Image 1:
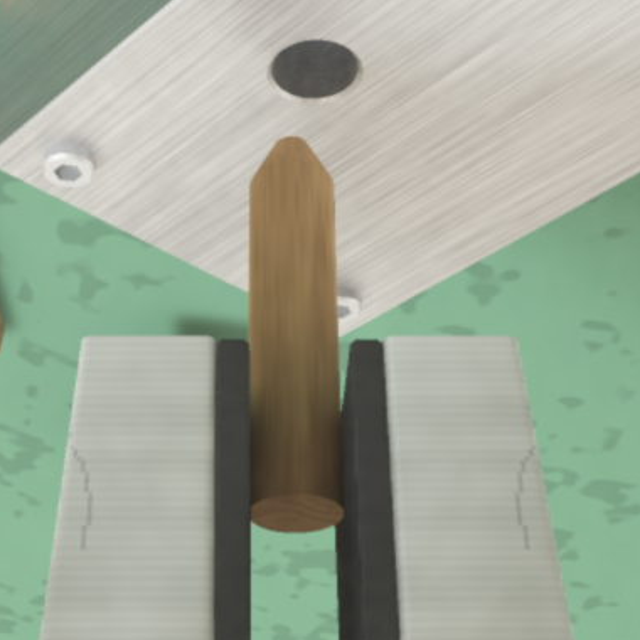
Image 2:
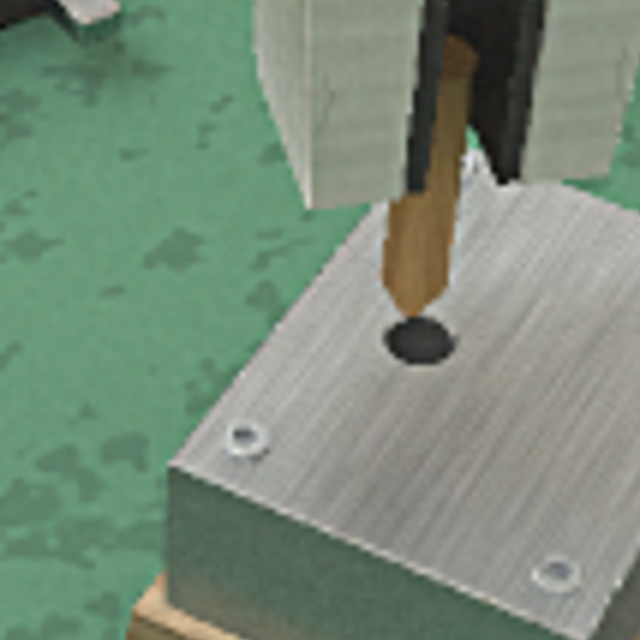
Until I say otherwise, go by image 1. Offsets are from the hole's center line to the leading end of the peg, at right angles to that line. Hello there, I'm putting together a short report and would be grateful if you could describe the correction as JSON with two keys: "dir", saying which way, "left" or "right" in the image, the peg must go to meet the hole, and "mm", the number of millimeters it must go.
{"dir": "right", "mm": 2}
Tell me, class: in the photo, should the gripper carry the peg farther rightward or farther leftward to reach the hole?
It should carry it farther rightward.
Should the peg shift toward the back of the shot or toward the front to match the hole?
Toward the front
